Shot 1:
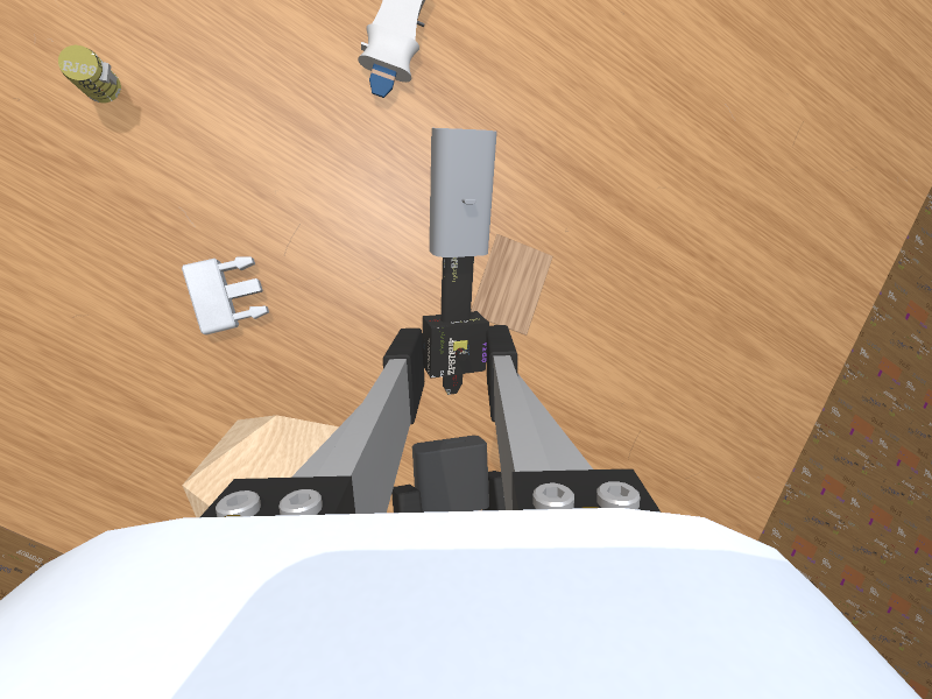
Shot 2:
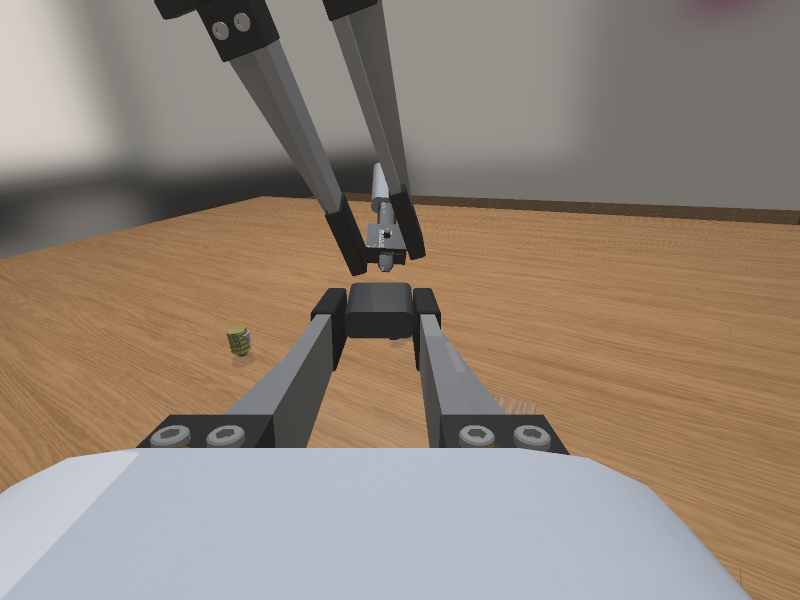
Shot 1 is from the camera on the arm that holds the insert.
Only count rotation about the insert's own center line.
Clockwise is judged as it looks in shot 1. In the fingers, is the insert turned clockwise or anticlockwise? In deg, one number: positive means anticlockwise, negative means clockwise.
+20.7

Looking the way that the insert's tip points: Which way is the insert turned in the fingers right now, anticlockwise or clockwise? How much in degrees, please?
20.7° anticlockwise

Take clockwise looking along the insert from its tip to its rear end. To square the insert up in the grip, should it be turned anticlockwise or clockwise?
Anticlockwise

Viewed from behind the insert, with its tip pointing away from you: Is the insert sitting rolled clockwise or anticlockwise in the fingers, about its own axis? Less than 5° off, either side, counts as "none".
Anticlockwise
